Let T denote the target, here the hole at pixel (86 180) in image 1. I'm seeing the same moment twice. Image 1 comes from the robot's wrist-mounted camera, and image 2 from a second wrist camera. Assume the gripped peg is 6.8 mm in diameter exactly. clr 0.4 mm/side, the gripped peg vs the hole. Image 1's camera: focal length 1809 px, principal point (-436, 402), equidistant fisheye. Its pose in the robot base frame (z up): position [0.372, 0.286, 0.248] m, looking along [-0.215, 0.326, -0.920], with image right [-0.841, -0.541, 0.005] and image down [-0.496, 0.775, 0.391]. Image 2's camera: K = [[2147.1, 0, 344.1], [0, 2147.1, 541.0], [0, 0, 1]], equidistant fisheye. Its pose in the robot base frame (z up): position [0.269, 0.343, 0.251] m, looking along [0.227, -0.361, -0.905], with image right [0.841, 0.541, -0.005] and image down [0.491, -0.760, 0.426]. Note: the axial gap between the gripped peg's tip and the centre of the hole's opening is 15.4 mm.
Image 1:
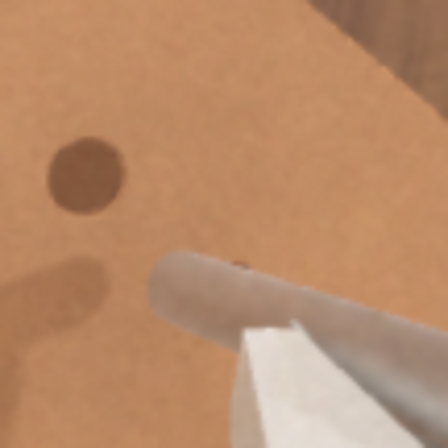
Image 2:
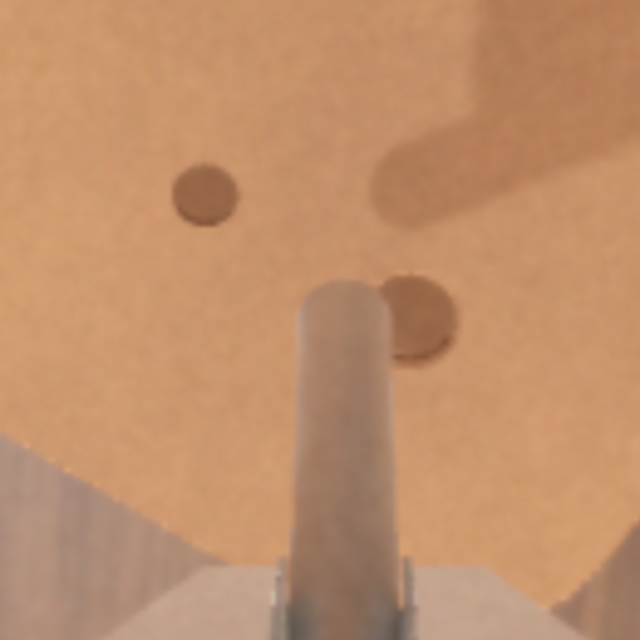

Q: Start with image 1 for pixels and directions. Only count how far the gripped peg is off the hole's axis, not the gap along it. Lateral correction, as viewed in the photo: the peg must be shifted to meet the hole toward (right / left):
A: Left

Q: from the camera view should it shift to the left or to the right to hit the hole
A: to the left

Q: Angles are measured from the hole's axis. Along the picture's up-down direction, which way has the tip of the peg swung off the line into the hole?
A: Downward

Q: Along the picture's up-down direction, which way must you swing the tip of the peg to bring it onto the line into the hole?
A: Upward

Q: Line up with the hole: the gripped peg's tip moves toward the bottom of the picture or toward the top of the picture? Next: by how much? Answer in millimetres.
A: 6 mm up

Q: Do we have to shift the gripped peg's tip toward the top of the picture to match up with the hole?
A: Yes
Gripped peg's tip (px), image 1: (181, 287)
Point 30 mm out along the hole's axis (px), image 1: (185, 283)
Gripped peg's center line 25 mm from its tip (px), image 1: (286, 327)
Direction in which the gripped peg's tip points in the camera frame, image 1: [0.00, -0.18, 0.98]
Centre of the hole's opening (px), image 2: (410, 320)
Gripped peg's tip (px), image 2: (344, 318)
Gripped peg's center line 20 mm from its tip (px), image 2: (344, 477)
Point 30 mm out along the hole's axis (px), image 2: (420, 464)
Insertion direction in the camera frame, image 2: [0.00, -0.43, 0.90]
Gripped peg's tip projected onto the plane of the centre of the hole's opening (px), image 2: (345, 255)
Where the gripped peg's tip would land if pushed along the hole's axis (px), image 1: (132, 235)

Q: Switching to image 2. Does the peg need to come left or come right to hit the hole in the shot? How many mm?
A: Right, 5 mm
